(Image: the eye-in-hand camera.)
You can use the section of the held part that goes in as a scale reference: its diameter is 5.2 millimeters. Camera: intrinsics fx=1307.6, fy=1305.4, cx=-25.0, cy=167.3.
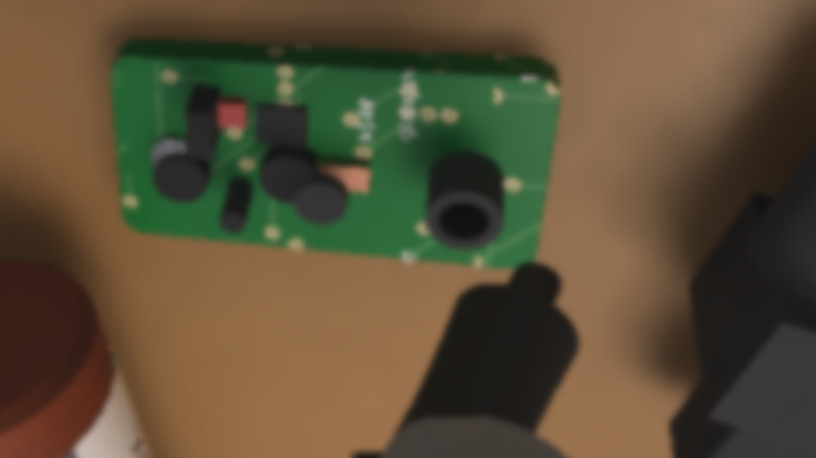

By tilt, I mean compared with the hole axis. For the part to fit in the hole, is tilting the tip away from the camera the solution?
Yes

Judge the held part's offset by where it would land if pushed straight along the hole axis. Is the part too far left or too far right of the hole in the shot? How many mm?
Right, 8.0 mm

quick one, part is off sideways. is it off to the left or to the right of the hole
to the right

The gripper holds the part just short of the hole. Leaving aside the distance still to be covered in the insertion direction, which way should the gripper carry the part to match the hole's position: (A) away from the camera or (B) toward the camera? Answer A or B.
A

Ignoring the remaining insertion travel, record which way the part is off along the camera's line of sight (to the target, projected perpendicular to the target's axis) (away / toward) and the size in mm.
Toward, 5.0 mm

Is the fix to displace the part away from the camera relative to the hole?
Yes

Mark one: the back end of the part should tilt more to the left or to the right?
right

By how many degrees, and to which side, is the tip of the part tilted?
18° to the right

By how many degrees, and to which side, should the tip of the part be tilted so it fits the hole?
18° to the left
